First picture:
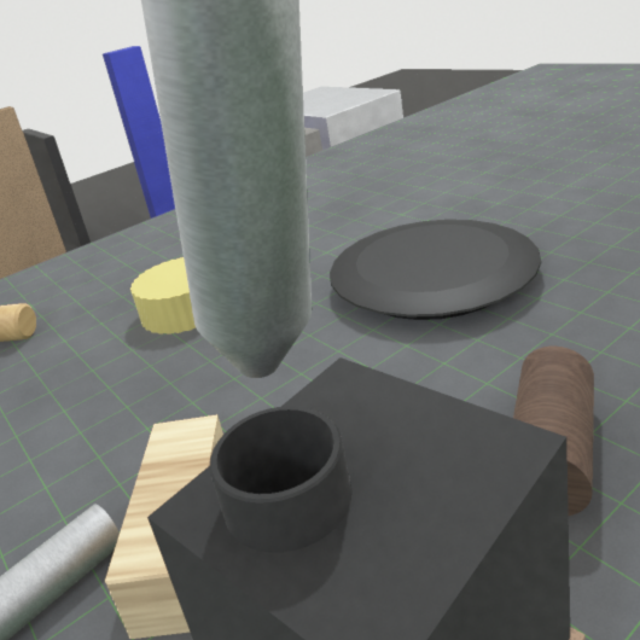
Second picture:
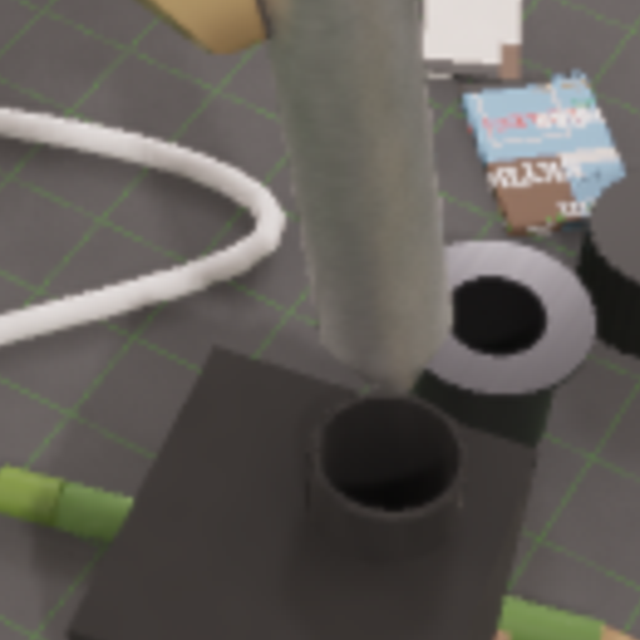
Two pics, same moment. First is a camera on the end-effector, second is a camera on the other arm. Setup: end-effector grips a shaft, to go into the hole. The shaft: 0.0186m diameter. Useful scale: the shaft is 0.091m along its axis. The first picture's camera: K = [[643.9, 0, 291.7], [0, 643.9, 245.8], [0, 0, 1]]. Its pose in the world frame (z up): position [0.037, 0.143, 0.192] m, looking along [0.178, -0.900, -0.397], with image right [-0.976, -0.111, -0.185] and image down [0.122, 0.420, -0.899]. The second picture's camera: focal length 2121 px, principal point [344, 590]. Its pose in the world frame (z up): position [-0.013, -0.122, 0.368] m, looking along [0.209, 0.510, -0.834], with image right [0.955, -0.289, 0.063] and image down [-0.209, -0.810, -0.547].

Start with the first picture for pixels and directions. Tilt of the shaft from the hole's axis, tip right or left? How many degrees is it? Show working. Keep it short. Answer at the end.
Tip at [258, 363]
50 mm back along its center line: [227, 65]
If it were straight, that would be at [182, 59]
The difference has a component of 40.2 px right
At about 7.67 px/mm, that's 40.2 / 7.67 = 5.2 mm
Its back end leans asin(5.2 / 50) = 6° that way, so its tip points left
So: 6° left

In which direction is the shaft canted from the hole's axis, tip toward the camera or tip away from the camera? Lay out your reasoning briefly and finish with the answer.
If it were straight, the shaft would be seen about 57° from end-on
It's seen about 48° from end-on
Its back end leans 57 - 48 = 9° toward the camera, so its tip points away from the camera
So: Away

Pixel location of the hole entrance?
[274, 448]

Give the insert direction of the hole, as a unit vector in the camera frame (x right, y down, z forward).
[0.18, 0.90, 0.40]

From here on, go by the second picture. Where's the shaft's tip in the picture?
[393, 376]

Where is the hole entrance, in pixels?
[389, 453]

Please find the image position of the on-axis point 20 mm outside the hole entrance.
[400, 368]

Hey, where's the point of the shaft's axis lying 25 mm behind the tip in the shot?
[374, 246]

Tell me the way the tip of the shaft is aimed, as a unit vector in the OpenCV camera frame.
[0.12, 0.61, 0.78]

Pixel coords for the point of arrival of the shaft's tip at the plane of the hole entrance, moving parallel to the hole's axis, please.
[383, 453]

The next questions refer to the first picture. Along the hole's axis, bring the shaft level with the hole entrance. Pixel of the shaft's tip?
[279, 448]

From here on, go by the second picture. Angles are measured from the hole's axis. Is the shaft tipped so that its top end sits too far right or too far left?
left
